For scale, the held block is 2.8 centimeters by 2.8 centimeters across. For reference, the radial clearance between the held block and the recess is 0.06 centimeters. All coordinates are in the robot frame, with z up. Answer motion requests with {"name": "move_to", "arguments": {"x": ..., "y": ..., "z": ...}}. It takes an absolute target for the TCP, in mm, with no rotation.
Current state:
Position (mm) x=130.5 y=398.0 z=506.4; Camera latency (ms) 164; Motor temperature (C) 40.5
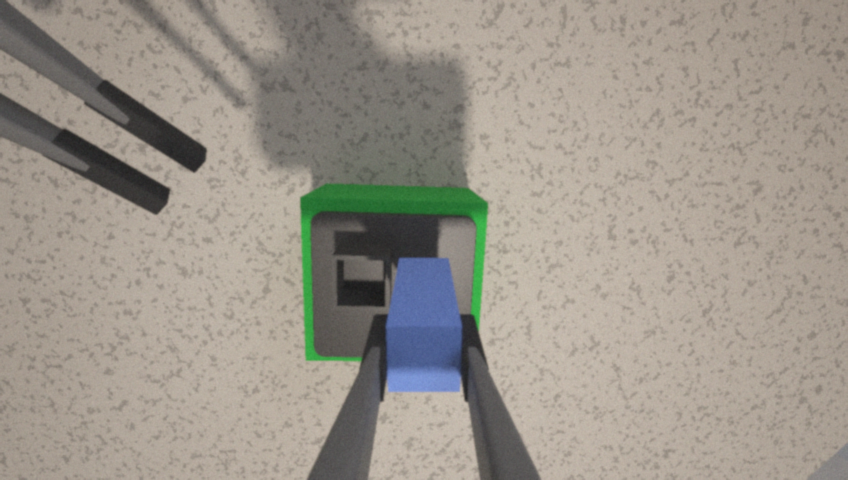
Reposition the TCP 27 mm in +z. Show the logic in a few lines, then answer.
Now at x=130.5 y=398.0 z=506.4
Move by x=0.0 y=0.0 z=27.0
x: 130.5 + 0.0 = 130.5
y: 398.0 + 0.0 = 398.0
z: 506.4 + 27.0 = 533.4
Final answer: {"name": "move_to", "arguments": {"x": 130.5, "y": 398.0, "z": 533.4}}
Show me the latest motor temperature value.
40.5 C
